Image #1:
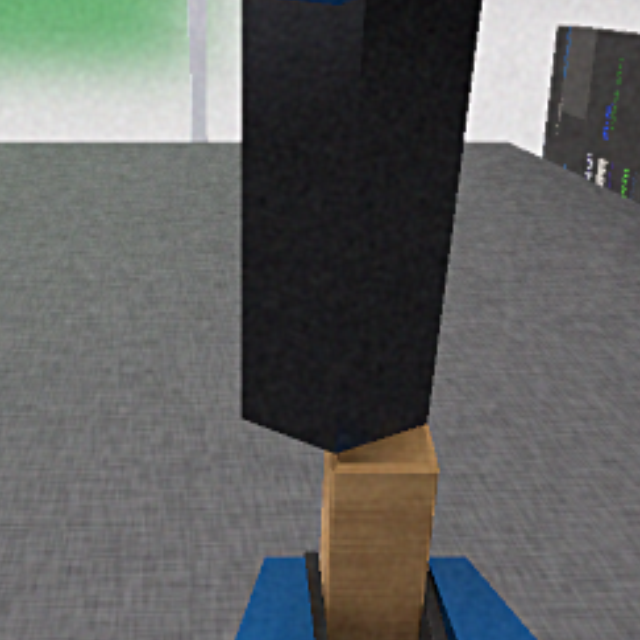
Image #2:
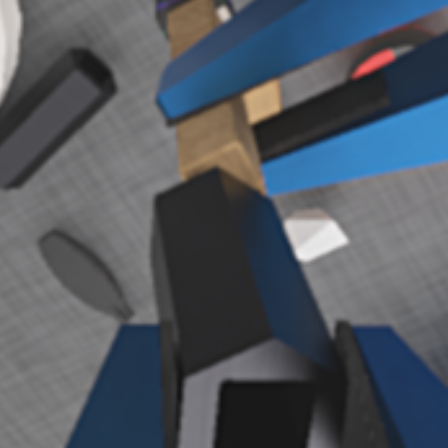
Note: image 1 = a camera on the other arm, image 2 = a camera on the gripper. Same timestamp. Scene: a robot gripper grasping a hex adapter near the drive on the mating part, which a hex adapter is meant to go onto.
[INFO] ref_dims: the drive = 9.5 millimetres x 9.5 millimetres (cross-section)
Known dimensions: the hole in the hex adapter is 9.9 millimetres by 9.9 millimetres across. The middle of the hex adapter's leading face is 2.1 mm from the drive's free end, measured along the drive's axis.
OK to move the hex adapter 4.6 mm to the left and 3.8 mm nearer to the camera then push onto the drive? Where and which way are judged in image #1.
Not yet. That move goes the wrong way. Swing the hex adapter's rear end 4° further from the camera, pivoting on its leading end. Roll it 33° anticlockwise, as seen from its rear end. Move the hex adapter 4.6 mm to the right and 3.8 mm nearer to the camera. Then slide it straight on.
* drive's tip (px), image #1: [381, 438]
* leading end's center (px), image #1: [333, 393]
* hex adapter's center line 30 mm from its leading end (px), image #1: [354, 63]
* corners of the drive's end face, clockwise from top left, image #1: [332, 413], [421, 413], [433, 464], [338, 464]
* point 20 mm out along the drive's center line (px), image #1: [398, 227]
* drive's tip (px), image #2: [223, 184]
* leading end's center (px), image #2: [210, 228]
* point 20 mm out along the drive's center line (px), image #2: [234, 250]
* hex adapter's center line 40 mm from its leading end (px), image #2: [252, 381]
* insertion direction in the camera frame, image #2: [-0.02, -0.46, 0.89]
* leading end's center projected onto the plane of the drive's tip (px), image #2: [209, 221]
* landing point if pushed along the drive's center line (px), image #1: [332, 413]
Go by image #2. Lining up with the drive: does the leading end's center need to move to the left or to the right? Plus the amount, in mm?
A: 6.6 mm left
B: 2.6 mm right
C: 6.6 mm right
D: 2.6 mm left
B
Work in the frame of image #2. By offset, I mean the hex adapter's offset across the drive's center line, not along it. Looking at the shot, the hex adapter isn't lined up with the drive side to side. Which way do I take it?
Right
